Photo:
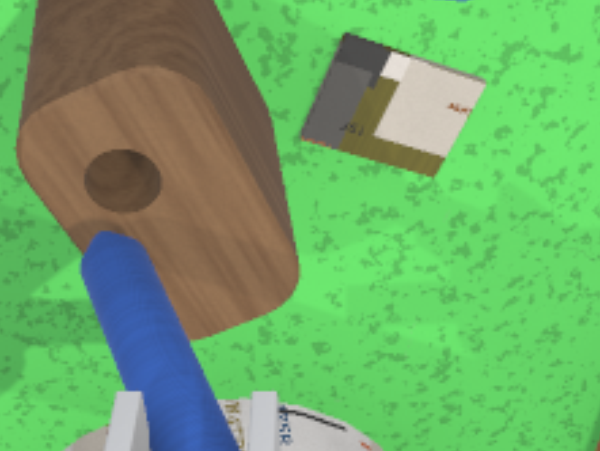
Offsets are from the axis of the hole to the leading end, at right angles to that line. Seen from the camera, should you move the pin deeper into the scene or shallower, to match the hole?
Shallower

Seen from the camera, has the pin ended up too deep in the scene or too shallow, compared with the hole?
Too deep

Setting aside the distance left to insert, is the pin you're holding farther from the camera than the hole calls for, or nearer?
Farther

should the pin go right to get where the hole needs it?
yes

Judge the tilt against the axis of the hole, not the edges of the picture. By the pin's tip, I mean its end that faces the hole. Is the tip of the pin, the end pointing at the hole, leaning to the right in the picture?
No

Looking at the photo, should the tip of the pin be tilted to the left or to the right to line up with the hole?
To the right.

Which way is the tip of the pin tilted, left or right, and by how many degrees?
Left, 15 degrees
